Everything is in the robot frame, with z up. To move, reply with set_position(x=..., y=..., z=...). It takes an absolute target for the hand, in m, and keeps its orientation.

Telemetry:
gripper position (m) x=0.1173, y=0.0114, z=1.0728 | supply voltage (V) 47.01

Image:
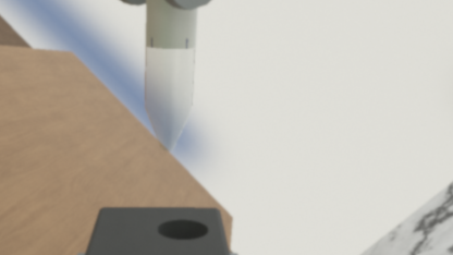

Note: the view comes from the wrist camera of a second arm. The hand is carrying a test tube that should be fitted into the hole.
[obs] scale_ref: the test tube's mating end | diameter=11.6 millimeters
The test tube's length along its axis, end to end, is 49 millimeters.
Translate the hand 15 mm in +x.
set_position(x=0.1323, y=0.0114, z=1.0728)
